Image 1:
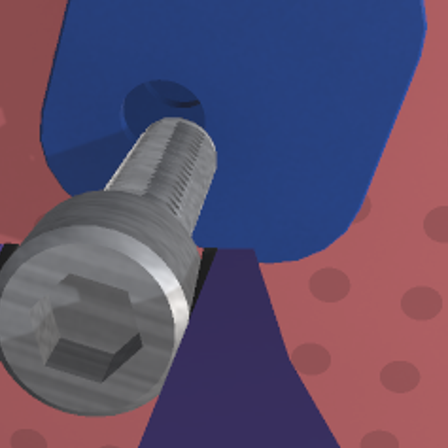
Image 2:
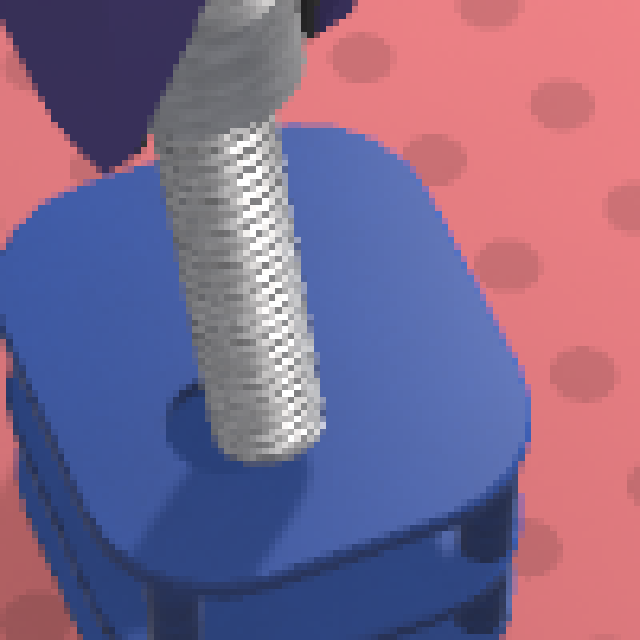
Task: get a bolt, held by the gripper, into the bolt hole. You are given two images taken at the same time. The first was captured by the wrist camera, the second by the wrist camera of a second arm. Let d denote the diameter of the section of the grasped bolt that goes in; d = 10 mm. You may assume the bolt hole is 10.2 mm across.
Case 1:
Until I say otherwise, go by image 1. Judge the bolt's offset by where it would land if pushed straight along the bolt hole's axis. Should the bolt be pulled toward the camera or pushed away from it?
pulled

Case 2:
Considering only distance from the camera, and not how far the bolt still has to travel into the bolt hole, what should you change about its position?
Move it closer to the camera

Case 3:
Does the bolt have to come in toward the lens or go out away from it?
in

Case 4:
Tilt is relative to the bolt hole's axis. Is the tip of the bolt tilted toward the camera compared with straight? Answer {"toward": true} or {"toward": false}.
{"toward": false}

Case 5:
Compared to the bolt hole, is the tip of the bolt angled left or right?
Right.

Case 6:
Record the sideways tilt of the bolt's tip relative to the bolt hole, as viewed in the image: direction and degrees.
Right, 3°

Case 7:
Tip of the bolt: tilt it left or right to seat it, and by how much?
Left by 3°

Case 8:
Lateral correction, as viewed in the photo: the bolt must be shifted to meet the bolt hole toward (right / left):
Left
